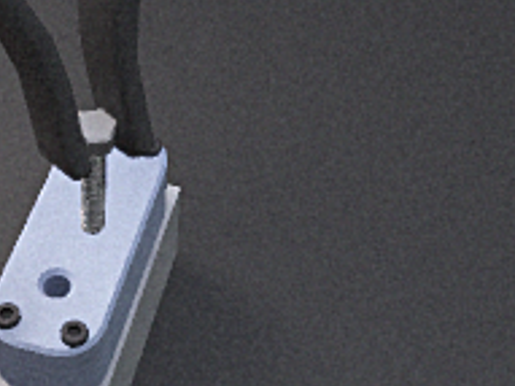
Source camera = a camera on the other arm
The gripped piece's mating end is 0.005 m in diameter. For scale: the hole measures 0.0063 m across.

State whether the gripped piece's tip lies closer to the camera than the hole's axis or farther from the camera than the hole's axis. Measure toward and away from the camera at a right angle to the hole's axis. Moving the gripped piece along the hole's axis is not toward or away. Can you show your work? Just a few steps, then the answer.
Tip at [92, 225], hole at [56, 283]
Gap along the axis ≈ 24.0 mm
Pushed straight in, it lands at [95, 295]
Its miss has a component of 14.3 px closer to the camera
Scale that way ≈ 3.77 px/mm
Offset = 14.3 / 3.77 = 3.8 mm
So: Closer

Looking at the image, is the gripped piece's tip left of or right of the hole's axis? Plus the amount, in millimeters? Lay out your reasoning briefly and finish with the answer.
Tip at [92, 225], hole at [56, 283]
Gap along the axis ≈ 24.0 mm
Pushed straight in, it lands at [95, 295]
Its miss has a component of 37.5 px right
Scale that way ≈ 4.63 px/mm
Offset = 37.5 / 4.63 = 8.1 mm
So: Right, 8.1 mm
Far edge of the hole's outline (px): [56, 272]
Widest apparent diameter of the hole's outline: 29 px
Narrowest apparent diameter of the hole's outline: 23 px
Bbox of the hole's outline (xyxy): [42, 272, 71, 295]
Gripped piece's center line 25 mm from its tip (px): [94, 139]
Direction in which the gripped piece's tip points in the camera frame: [-0.04, 0.64, 0.77]
